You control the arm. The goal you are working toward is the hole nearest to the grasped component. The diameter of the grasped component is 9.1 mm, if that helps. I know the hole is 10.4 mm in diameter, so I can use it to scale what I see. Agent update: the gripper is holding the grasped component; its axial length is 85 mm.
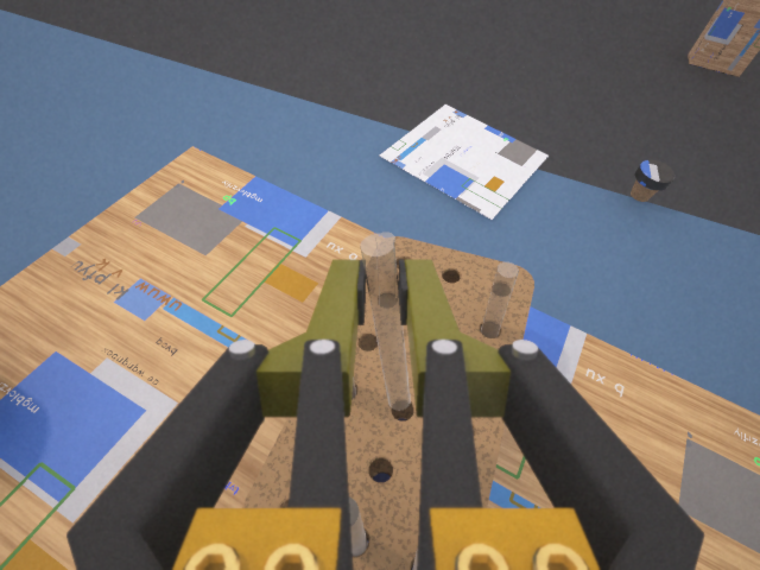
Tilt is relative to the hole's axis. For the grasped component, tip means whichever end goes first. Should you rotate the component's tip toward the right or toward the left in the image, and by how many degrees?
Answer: Toward the left, 4.4°
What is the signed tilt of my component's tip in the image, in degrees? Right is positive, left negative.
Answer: 4.4°
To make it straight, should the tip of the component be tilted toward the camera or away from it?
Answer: The tip should be tilted 4.0° away from the camera.
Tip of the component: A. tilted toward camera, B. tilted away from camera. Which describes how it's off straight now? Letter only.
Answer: A
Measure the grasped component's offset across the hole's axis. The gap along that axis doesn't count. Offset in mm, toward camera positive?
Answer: 7 mm
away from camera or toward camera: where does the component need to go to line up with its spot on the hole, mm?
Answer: away from camera, 7 mm
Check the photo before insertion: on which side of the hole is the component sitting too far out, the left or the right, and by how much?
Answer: The left, 1 mm
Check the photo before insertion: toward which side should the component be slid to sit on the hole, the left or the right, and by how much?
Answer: The right, 1 mm
